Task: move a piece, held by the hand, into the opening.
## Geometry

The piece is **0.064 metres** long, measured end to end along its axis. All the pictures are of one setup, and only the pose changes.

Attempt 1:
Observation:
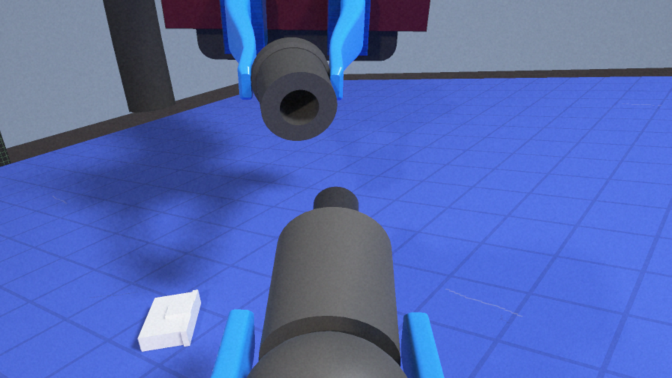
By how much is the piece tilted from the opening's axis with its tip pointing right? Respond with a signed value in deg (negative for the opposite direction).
12
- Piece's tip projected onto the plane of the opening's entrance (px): (309, 115)
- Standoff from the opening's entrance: 43.6 mm

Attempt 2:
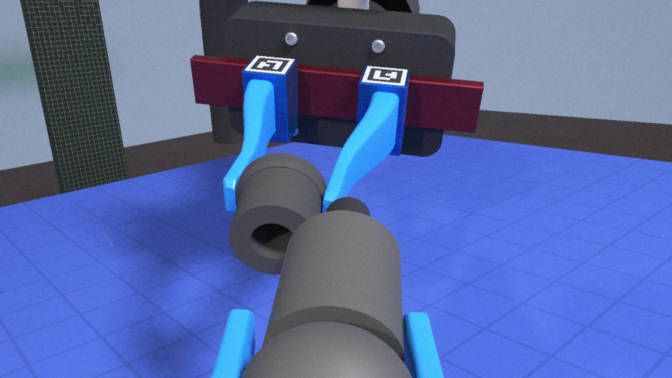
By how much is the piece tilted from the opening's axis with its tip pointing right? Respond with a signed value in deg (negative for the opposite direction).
3
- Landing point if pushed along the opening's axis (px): (348, 208)
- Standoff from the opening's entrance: 2.5 mm

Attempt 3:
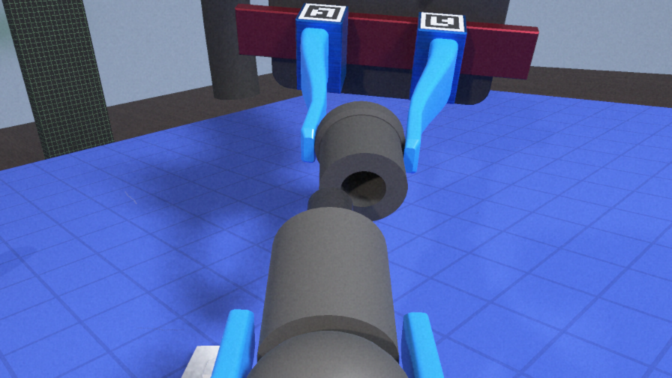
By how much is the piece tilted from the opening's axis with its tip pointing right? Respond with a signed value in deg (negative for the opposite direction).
0
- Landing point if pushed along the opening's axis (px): (330, 177)
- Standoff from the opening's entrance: 10.5 mm

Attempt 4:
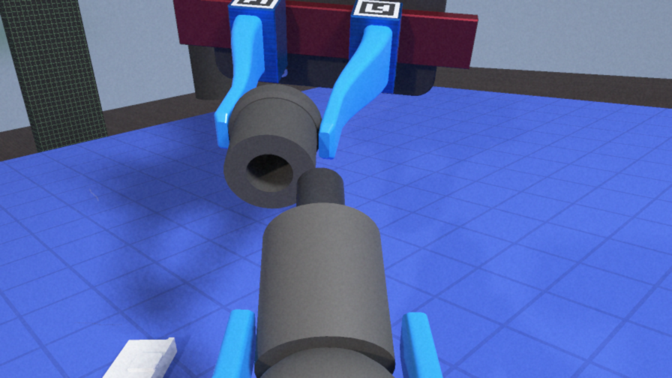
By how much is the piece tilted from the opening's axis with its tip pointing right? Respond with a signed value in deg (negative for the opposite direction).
-3
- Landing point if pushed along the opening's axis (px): (320, 156)
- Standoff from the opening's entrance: 10.6 mm

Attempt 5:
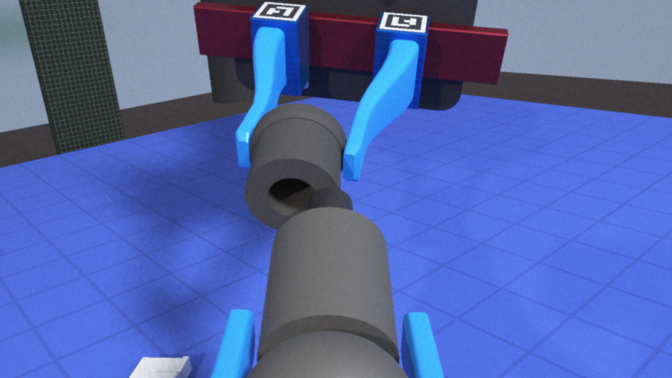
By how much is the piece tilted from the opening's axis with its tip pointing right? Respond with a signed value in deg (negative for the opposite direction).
-1
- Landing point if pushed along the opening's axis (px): (330, 200)
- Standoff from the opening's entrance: 1.4 mm

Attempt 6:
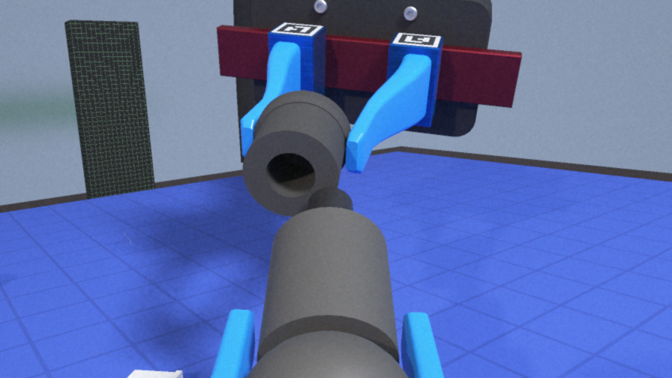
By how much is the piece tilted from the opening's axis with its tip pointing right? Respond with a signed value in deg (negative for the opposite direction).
-7
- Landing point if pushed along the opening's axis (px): (330, 202)
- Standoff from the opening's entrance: 0.9 mm

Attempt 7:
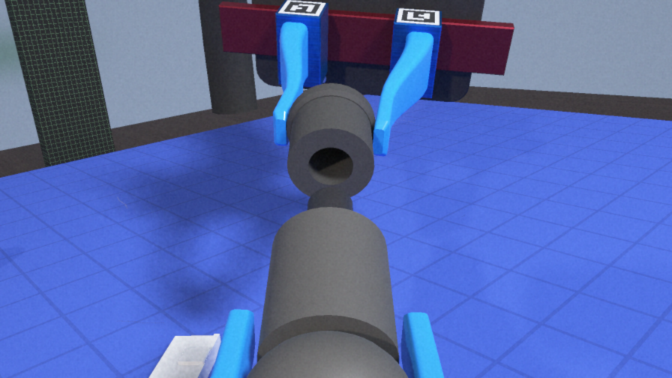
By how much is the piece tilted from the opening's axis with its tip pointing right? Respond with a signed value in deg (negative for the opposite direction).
0
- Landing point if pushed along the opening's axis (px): (330, 166)
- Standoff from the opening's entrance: 16.3 mm

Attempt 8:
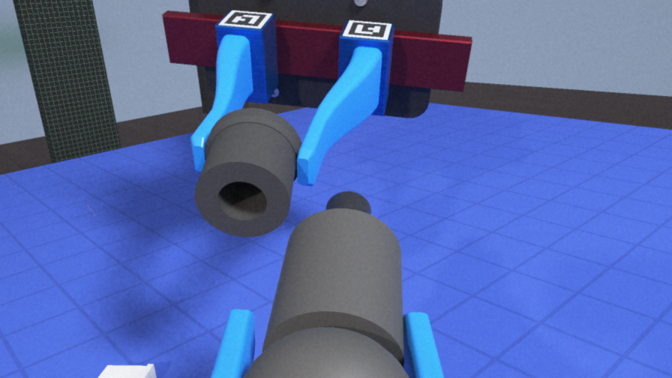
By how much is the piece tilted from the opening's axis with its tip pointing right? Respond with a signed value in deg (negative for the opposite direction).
4
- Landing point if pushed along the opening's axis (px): (348, 206)
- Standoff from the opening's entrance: 0.9 mm
